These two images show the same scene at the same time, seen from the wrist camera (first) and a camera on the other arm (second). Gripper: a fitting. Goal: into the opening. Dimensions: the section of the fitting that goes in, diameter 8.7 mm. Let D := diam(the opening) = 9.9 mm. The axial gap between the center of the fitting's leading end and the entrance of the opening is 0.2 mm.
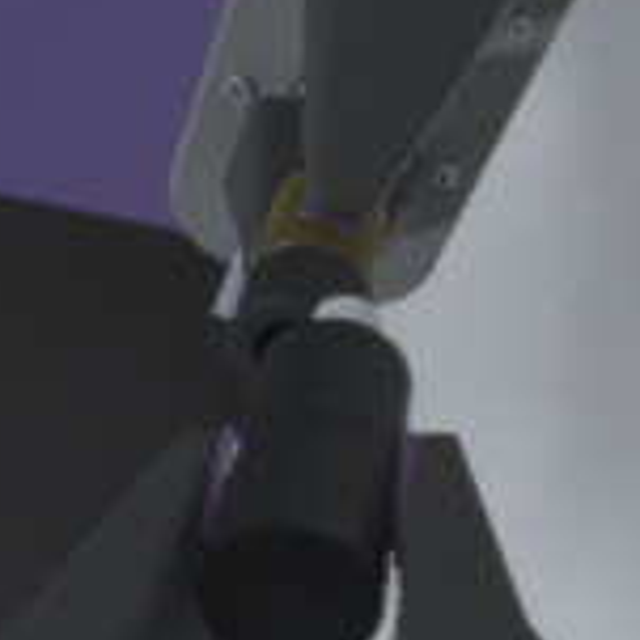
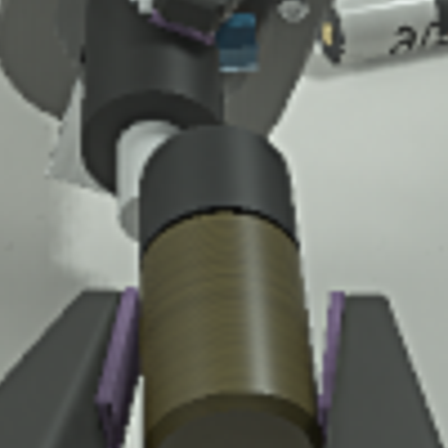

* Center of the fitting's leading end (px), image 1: (348, 324)
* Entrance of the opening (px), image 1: (291, 356)
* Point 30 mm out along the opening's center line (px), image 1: (251, 504)
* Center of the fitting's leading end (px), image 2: (155, 219)
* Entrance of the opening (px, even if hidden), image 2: (215, 182)
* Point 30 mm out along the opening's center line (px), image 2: (206, 35)
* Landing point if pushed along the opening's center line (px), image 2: (155, 220)
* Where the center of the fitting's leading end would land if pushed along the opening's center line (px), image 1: (348, 323)
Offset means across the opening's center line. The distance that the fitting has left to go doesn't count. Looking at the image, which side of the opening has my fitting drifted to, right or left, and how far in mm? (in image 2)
Left, 7.1 mm
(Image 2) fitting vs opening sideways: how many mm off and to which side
7.1 mm, left
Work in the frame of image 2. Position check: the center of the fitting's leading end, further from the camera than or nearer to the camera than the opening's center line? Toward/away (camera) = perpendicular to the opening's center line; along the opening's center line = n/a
Further
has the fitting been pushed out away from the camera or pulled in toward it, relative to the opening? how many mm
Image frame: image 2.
pushed out away from the camera, 5.5 mm
